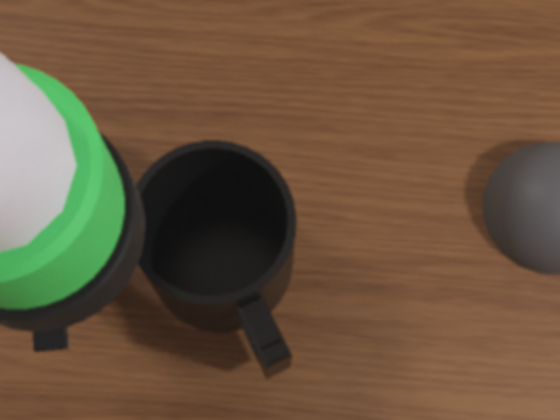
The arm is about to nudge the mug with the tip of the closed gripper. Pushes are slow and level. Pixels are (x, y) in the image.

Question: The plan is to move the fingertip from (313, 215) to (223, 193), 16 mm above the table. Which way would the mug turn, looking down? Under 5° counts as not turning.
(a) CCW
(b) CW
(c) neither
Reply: a
